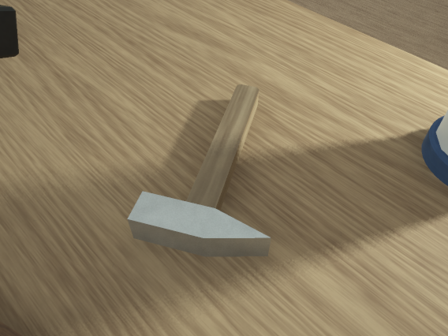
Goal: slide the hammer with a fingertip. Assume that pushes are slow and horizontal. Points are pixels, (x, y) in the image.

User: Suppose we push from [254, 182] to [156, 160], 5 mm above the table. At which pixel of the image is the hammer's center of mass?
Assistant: [193, 218]

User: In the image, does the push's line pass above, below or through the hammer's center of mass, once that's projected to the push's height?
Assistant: Above it

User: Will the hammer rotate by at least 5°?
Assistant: Yes.
